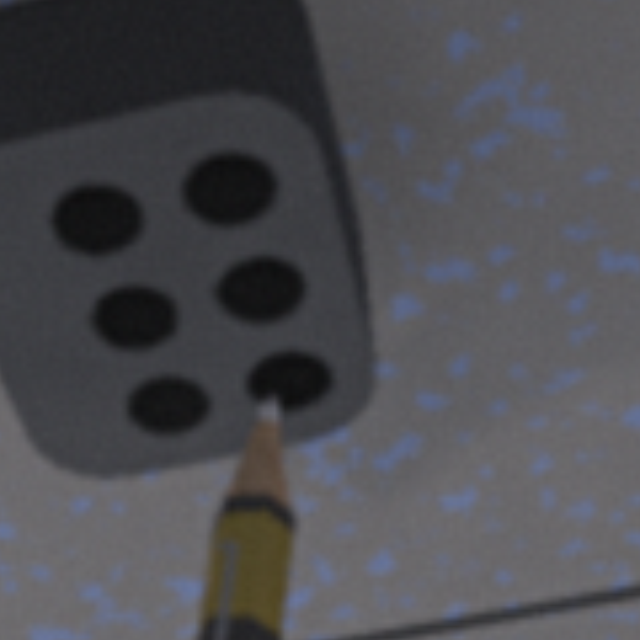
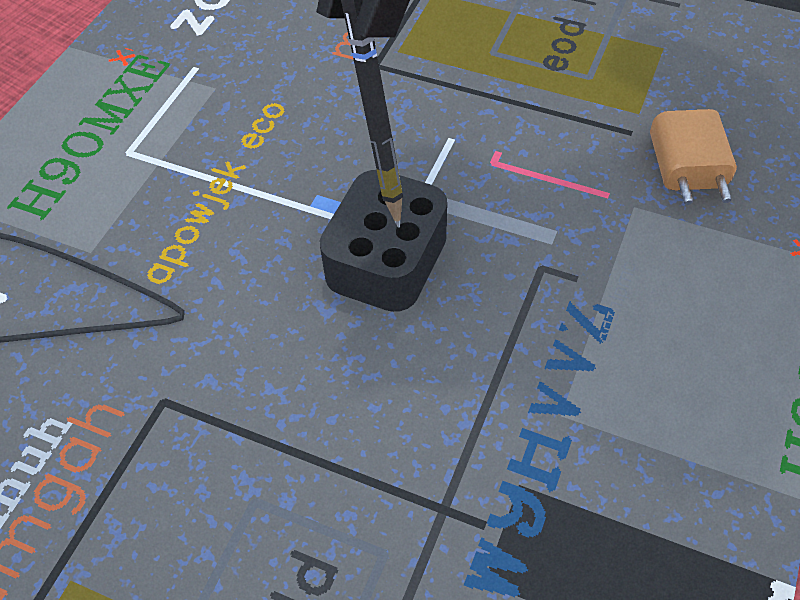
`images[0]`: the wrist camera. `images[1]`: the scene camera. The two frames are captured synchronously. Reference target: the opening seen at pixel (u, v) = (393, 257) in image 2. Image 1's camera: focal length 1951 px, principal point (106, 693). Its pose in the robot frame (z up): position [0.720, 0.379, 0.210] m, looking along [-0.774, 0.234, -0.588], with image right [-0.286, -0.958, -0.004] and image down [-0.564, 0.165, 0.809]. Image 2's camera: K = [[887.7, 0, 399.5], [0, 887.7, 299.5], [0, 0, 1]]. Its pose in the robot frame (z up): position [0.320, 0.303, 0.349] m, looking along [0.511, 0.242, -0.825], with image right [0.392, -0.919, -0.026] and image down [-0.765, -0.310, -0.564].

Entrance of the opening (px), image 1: (289, 383)
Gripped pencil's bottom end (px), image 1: (270, 399)
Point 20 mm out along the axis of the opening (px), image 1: (297, 498)
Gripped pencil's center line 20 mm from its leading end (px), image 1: (254, 520)
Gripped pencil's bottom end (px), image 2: (398, 226)
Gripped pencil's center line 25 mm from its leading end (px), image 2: (390, 186)
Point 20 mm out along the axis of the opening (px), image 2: (392, 229)
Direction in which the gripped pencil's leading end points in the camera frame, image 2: [0.14, 0.63, 0.76]
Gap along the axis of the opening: 11.1 mm
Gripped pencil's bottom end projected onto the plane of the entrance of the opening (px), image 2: (399, 242)
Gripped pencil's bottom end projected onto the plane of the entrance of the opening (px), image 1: (267, 336)

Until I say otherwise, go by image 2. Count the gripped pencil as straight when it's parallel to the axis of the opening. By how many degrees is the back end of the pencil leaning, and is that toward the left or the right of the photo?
6°, toward the left.

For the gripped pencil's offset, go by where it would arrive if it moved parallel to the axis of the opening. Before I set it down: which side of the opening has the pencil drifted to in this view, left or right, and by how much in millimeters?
Right, 2.9 millimeters

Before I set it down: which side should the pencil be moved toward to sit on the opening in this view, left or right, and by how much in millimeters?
Left, 2.9 millimeters

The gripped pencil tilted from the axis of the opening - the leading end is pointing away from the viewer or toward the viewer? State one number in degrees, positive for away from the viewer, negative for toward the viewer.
-5

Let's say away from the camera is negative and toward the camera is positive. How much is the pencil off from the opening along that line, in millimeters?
-8.5 mm

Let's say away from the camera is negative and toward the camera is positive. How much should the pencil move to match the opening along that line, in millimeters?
+8.5 mm

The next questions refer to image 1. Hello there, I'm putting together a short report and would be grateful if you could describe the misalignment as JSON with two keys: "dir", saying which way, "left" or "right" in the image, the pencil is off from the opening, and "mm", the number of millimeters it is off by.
{"dir": "left", "mm": 2.5}

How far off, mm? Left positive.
2.5 mm
